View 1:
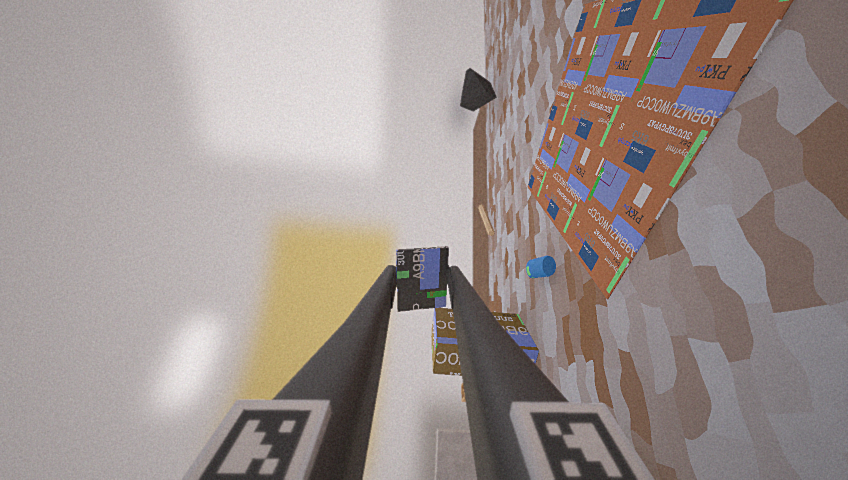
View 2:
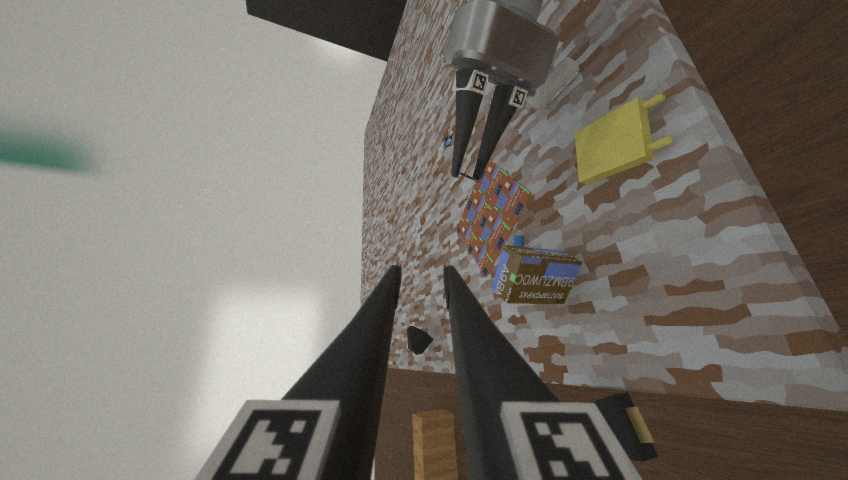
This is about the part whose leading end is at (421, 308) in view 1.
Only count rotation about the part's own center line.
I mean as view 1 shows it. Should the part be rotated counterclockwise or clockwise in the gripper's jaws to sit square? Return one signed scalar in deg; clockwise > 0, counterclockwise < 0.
11.4

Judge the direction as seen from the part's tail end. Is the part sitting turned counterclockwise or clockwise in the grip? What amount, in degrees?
Counterclockwise, 11.4°

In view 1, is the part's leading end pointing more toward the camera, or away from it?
Away
